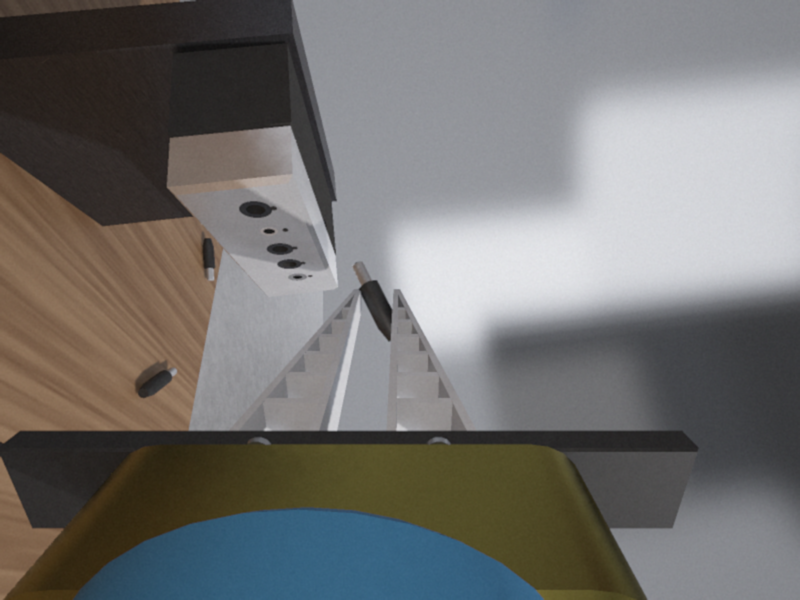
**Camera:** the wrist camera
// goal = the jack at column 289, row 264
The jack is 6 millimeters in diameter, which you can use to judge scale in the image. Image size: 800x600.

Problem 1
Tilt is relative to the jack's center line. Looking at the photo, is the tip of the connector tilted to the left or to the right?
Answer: To the left.
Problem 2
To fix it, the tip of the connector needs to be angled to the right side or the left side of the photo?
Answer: It needs to be angled to the right side.
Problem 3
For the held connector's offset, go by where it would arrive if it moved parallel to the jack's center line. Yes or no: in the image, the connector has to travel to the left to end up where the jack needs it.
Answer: Yes
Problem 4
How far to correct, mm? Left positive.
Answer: 28.4 mm
